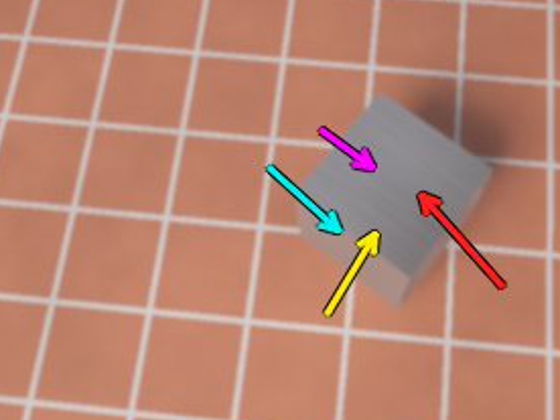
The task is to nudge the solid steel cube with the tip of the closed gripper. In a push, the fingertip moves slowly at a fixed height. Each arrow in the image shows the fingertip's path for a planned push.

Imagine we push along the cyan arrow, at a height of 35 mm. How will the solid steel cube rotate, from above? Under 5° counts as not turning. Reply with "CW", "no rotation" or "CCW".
CCW
